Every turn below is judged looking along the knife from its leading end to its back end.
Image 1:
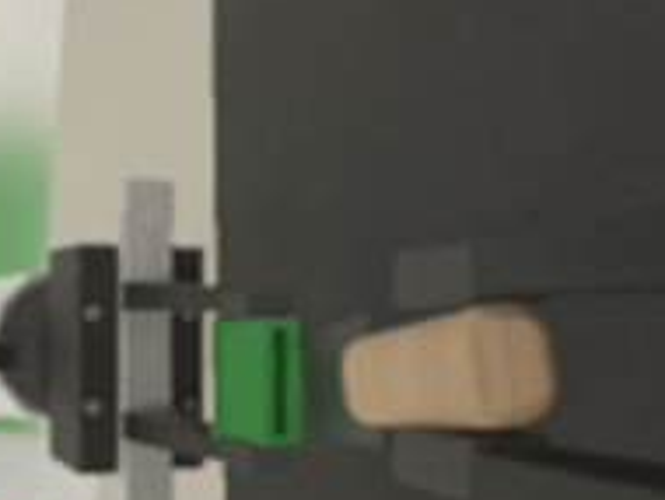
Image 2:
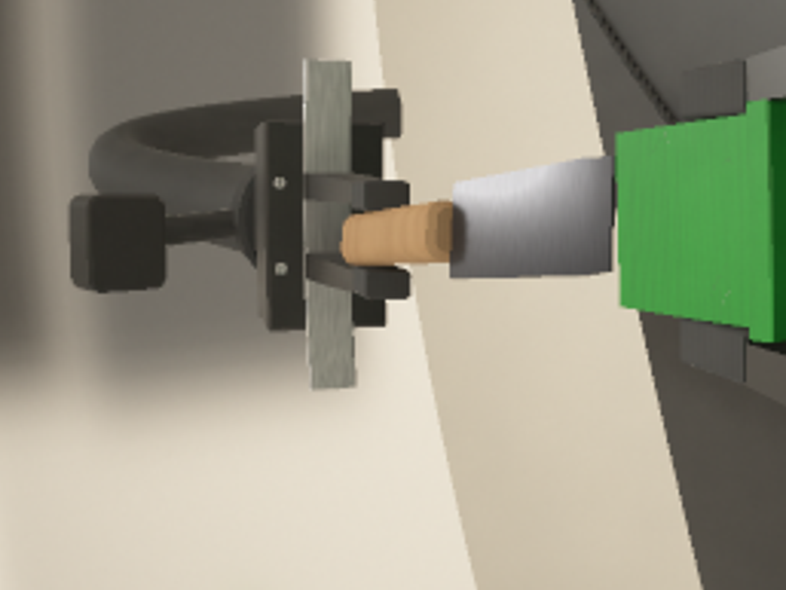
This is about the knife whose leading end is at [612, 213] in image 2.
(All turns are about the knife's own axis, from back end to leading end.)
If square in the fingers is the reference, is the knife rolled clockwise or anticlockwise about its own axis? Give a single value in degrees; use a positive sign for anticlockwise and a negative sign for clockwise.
-7
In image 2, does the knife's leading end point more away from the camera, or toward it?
toward
